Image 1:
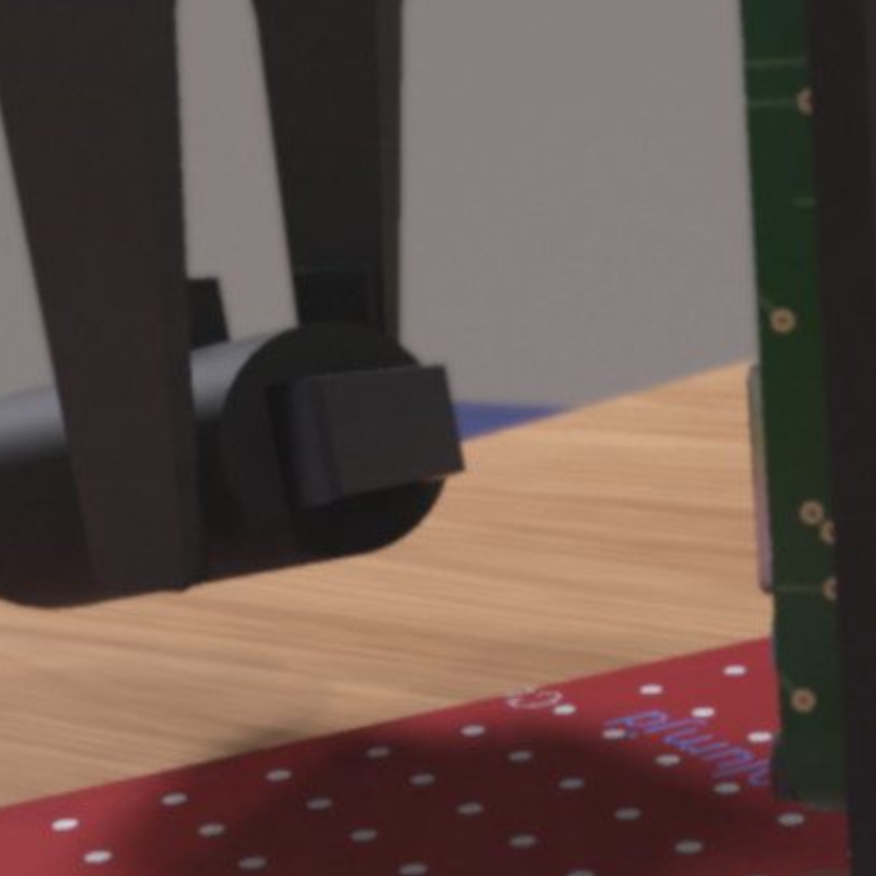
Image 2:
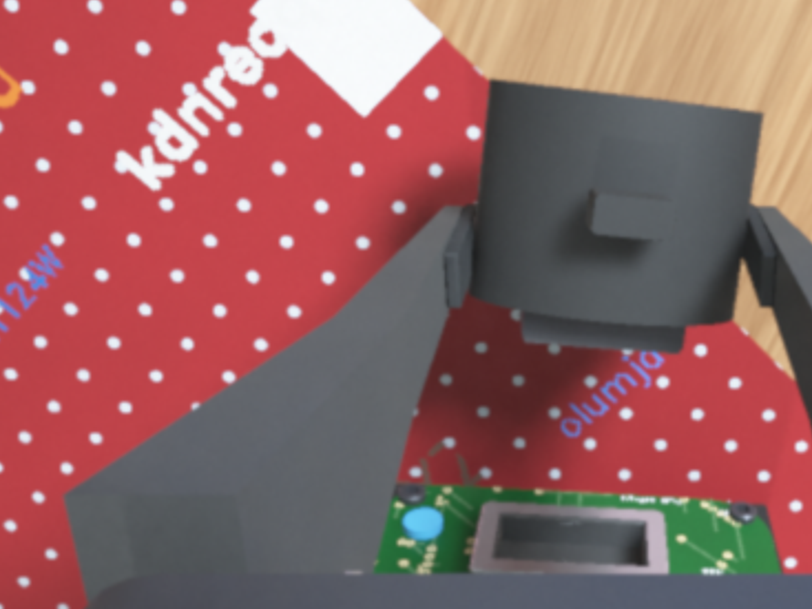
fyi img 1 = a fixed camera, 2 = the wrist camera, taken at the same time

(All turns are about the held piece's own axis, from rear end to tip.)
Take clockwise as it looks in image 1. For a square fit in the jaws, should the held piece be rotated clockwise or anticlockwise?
Anticlockwise

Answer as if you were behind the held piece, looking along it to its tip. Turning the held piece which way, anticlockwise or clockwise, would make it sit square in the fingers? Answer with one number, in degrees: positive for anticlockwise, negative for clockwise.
-8
